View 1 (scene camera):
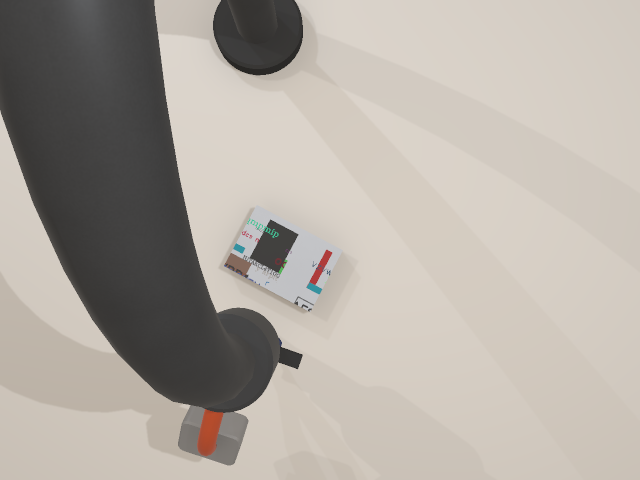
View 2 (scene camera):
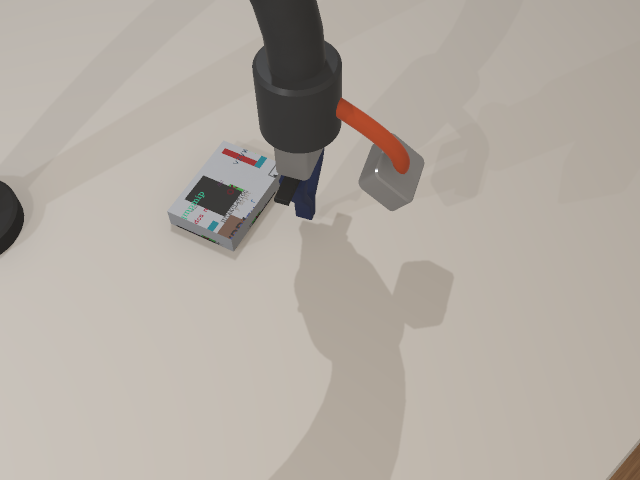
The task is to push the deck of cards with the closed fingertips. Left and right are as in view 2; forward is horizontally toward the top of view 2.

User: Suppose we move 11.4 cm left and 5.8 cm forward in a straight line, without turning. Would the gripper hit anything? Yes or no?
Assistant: Yes
